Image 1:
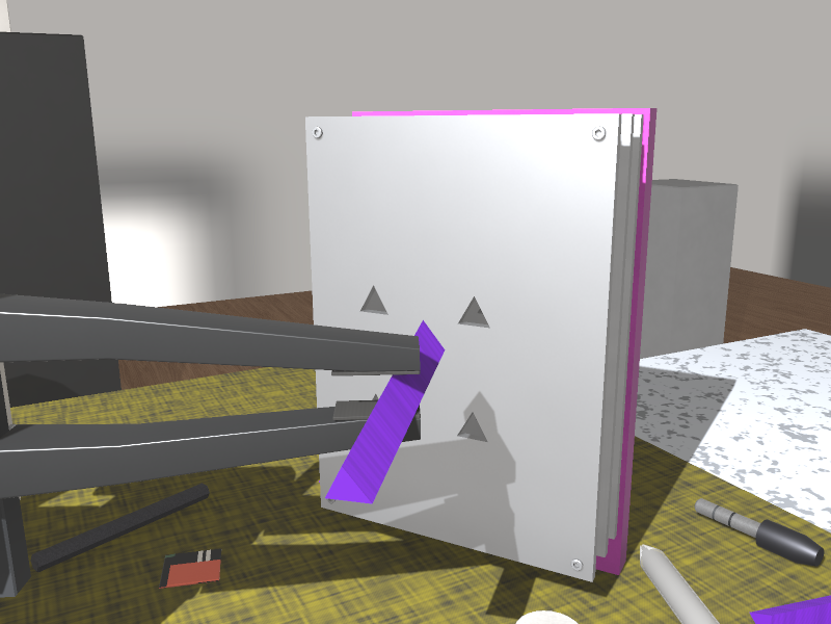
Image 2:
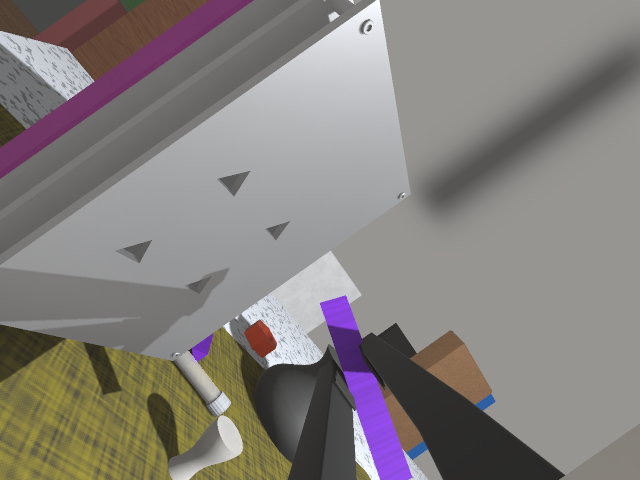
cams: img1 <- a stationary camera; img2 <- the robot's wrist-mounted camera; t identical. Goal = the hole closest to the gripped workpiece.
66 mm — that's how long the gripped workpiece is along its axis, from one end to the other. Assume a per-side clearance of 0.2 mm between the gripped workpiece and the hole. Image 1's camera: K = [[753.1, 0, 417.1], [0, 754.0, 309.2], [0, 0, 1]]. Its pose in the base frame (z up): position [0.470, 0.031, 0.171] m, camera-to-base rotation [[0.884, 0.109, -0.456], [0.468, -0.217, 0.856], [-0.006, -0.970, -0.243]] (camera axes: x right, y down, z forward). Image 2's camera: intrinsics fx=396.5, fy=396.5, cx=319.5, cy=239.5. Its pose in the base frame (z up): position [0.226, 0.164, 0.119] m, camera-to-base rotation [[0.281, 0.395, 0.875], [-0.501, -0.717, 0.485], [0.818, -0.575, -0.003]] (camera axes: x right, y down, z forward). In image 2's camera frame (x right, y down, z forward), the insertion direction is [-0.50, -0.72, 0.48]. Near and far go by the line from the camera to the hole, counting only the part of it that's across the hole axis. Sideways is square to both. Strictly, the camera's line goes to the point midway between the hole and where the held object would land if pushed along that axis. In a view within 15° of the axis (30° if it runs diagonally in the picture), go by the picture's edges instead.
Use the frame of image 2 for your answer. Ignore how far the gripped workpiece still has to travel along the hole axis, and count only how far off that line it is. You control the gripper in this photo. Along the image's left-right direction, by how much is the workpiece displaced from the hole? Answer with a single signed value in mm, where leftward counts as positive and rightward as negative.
-2.6 mm

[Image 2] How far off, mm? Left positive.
-2.6 mm

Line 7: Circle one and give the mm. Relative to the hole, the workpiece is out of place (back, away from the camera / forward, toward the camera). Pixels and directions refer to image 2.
Back, away from the camera, 1.8 mm

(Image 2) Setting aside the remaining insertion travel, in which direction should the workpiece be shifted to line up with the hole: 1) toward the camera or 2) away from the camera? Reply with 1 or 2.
1

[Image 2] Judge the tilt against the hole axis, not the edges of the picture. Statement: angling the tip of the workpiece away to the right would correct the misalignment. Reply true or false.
false

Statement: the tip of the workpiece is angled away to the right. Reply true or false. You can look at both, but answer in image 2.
true

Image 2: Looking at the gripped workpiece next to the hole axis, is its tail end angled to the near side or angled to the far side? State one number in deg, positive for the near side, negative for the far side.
-13
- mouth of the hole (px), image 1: (473, 316)
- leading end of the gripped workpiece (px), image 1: (425, 339)
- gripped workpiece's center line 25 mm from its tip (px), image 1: (400, 386)
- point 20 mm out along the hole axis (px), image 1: (448, 330)
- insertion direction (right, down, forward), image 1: [0.47, -0.22, 0.86]
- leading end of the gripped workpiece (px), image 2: (330, 301)
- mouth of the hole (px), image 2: (277, 230)
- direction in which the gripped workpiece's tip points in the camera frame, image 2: [-0.32, -0.90, 0.29]
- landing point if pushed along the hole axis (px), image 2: (283, 229)
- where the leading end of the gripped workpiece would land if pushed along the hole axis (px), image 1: (479, 309)

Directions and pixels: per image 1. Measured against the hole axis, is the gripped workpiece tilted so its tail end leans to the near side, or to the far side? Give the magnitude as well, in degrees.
2° to the near side

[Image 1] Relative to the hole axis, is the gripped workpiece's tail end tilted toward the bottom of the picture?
yes

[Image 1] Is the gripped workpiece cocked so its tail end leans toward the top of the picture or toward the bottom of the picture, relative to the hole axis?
down
